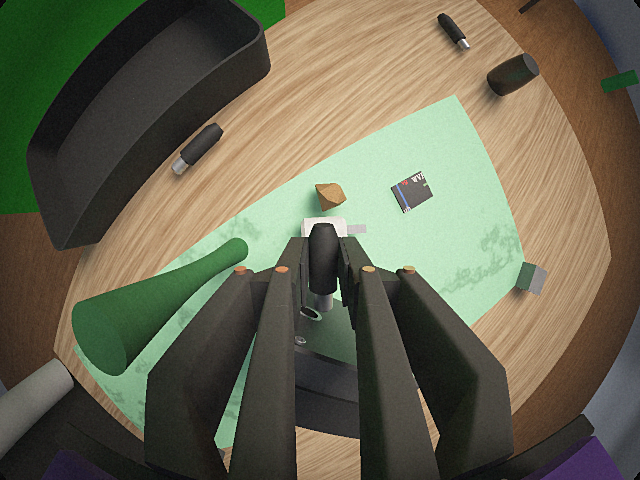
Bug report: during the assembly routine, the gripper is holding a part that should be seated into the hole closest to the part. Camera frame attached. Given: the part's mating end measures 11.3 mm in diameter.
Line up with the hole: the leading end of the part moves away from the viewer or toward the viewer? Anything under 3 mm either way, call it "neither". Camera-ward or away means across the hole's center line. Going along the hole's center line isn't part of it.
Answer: toward
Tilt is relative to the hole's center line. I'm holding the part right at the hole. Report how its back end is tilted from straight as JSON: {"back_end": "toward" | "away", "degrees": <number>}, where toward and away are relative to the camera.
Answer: {"back_end": "toward", "degrees": 17.2}
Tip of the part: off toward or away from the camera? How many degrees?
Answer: Away, 17.2°
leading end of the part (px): (323, 308)
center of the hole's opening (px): (308, 312)
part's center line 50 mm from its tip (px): (323, 225)
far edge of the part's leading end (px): (324, 305)
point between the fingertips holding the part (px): (323, 254)
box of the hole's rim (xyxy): [299, 306, 317, 317]
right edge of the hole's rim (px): (317, 316)
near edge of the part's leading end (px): (322, 312)
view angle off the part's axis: 57.0°
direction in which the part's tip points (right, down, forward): [0.00, 0.96, 0.29]
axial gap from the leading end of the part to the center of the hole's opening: 3.6 mm
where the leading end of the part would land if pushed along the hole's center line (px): (320, 313)
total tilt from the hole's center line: 28.3°
